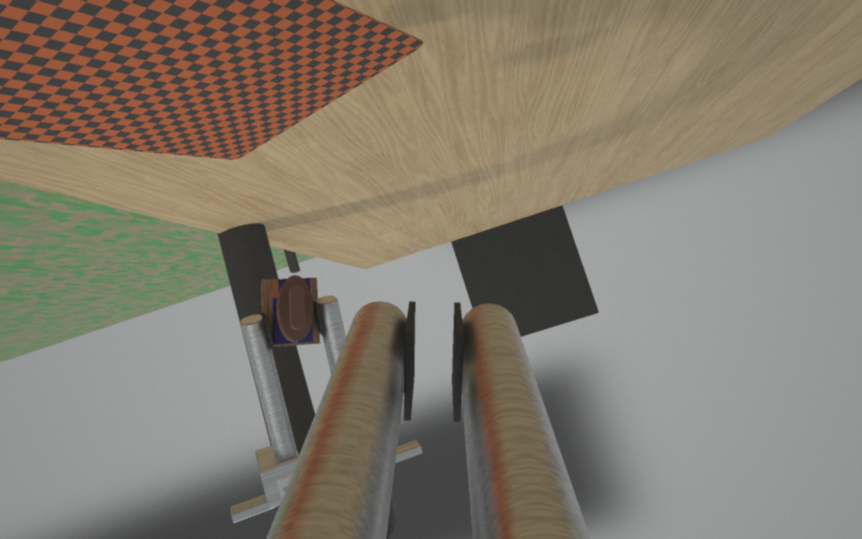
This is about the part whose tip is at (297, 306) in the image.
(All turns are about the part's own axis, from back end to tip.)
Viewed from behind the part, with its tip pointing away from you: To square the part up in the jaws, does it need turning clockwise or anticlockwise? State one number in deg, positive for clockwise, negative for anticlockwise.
12
